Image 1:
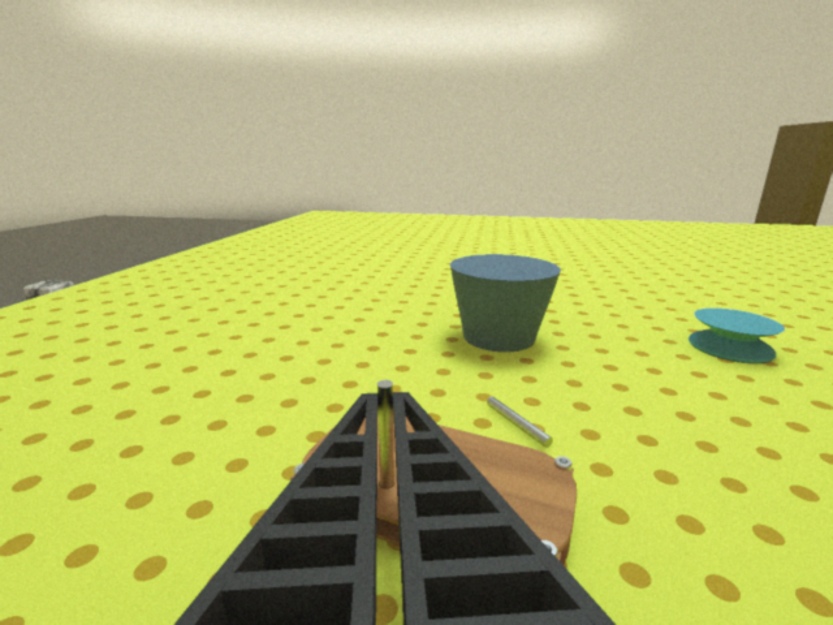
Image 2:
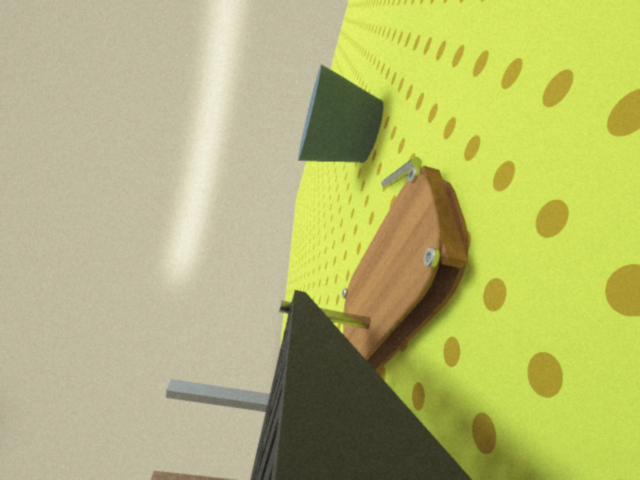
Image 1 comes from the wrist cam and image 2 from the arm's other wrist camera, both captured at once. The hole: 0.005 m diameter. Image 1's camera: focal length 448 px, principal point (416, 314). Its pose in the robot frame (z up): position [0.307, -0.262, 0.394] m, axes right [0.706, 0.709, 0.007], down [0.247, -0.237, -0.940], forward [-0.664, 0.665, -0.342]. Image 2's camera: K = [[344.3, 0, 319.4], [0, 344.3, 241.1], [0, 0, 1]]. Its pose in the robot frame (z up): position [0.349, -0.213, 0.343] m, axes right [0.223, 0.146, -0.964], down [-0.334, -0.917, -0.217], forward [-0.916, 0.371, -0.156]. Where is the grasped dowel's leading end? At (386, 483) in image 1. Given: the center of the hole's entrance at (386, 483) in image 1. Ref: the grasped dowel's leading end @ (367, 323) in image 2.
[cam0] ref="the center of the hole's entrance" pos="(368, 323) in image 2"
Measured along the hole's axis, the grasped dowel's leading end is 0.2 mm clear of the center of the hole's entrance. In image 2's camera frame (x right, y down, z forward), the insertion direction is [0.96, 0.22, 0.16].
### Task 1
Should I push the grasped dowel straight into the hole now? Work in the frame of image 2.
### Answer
Yes. It's lined up and straight, so slide it straight in.
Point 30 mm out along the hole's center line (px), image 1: (385, 397)
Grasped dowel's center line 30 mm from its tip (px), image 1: (385, 396)
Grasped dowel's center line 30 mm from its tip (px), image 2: (291, 308)
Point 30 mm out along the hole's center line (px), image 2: (291, 308)
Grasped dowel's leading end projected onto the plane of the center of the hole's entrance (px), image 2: (368, 323)
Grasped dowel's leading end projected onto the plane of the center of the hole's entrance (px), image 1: (386, 483)
